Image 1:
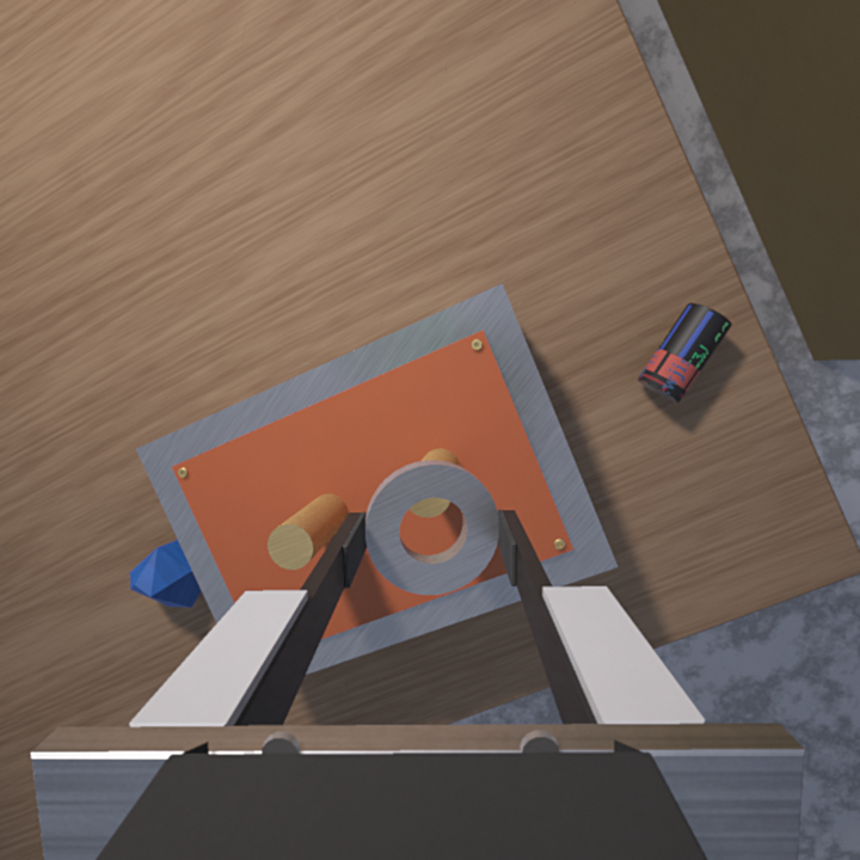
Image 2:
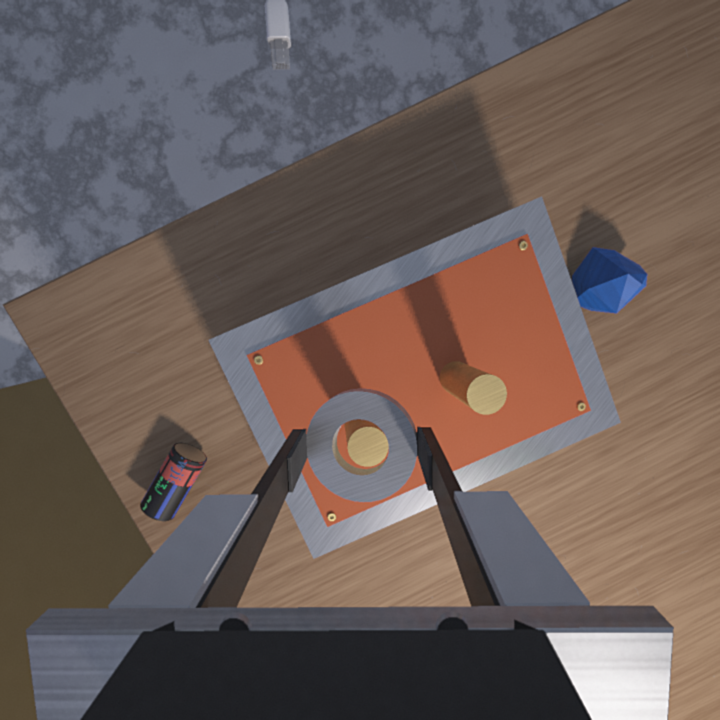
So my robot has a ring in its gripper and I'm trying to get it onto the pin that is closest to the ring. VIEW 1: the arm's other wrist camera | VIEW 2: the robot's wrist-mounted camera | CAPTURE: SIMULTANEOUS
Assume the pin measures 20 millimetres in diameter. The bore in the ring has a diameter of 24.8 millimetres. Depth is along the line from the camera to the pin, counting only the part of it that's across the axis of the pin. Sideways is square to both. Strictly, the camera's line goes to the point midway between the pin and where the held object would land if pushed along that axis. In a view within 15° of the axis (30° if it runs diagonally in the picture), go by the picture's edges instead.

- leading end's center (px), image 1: (430, 523)
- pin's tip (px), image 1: (426, 493)
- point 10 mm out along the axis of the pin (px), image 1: (423, 499)
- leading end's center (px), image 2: (363, 442)
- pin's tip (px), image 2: (368, 446)
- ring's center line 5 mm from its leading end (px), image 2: (361, 445)
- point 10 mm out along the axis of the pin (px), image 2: (370, 453)
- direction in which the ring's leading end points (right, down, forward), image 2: [0.19, -0.09, 0.98]
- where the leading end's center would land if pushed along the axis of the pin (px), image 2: (360, 432)
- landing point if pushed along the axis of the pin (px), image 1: (435, 511)
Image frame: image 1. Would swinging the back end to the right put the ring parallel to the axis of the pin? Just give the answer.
no
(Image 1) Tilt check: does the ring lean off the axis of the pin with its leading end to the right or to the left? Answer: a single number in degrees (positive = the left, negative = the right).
14
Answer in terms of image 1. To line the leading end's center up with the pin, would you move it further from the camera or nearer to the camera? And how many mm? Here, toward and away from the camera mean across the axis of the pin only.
nearer, 5.4 mm
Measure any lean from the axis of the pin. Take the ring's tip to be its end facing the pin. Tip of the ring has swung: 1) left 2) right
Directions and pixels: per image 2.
2
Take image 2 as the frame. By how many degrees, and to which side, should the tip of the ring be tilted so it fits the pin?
14° to the left
